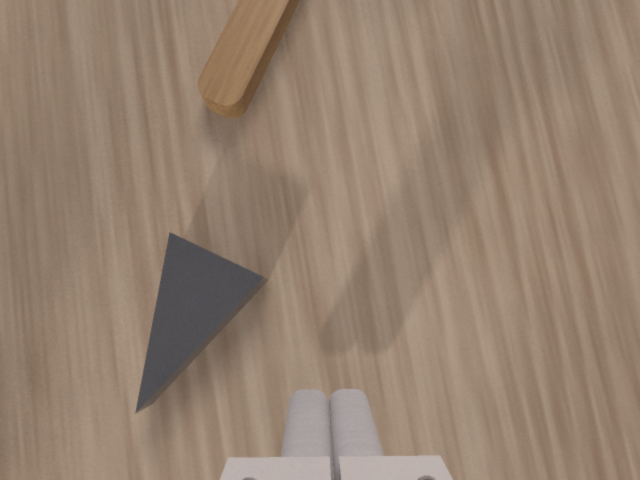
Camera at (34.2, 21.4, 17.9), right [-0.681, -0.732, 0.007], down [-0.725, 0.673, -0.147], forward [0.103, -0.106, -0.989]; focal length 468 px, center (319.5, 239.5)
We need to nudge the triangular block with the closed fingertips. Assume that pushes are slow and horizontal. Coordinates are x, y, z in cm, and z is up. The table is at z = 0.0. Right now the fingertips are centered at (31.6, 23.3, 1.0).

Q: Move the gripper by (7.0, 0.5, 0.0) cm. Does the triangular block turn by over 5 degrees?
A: Yes
